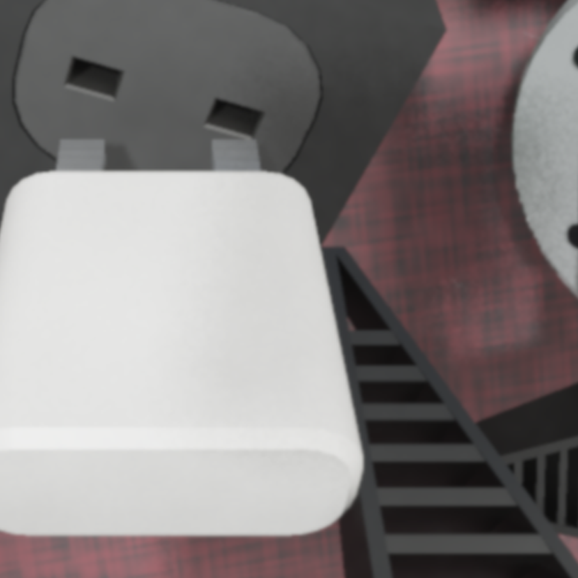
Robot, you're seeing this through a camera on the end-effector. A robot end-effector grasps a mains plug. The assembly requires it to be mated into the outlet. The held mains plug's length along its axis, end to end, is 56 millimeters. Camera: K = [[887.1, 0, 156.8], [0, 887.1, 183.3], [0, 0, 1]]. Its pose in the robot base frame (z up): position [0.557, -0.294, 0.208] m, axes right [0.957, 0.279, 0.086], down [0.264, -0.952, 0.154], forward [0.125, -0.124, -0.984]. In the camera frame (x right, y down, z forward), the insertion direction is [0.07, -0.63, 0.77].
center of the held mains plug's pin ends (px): [158, 148]
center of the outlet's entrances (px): [164, 99]
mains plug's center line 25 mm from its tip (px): [158, 268]
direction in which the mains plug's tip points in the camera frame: [0.00, -0.63, 0.77]
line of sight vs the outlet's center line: 34°
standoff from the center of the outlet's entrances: 7.0 mm
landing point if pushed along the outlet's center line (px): [161, 120]
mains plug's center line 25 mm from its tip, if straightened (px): [143, 268]
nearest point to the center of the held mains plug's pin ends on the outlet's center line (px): [161, 126]

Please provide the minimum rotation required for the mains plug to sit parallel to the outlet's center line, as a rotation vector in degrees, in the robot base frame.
[1, -3, -2]

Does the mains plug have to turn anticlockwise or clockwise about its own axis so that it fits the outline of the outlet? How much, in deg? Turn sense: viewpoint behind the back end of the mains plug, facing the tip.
clockwise, 16°

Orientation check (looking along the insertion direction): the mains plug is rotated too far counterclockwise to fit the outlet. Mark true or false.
True

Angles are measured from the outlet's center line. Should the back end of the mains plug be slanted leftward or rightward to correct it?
It should be slanted leftward.

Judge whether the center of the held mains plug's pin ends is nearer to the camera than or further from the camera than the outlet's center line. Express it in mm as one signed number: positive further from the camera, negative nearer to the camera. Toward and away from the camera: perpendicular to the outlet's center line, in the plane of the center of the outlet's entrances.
3.9

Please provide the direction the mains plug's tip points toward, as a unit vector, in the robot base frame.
[-0.07, 0.51, -0.86]
